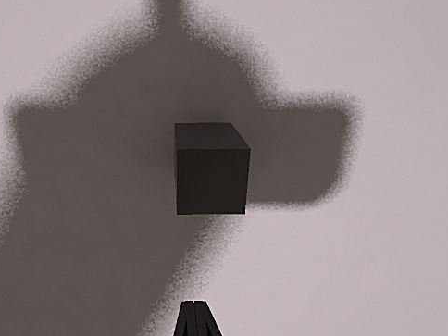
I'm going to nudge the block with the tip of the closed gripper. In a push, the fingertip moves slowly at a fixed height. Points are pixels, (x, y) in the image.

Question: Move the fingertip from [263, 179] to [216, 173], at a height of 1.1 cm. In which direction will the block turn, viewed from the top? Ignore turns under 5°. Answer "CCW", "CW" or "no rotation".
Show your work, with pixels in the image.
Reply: In the image, it goes mostly left.
The center of mass is at [206, 164]. Projected to the push's height, it's at [204, 156].
The push's line passes below the center of mass.
Pushing left, below the center of mass, turns it clockwise.
Answer: CW
